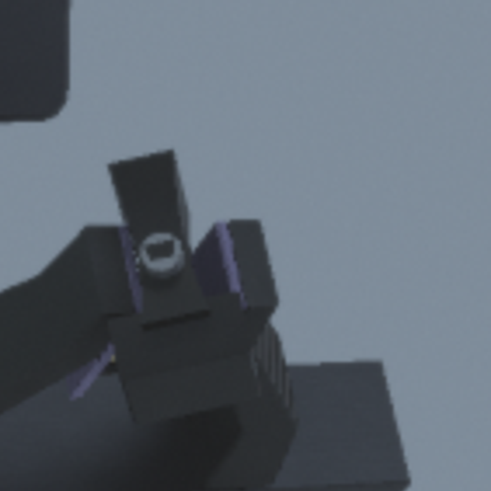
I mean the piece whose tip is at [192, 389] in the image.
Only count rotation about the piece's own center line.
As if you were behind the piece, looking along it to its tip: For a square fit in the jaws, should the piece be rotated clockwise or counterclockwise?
counterclockwise

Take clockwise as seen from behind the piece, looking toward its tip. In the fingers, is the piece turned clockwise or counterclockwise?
clockwise

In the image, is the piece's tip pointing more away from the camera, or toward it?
toward

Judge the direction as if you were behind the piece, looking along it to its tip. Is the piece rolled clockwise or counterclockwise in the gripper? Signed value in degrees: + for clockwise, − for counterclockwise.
+25.7
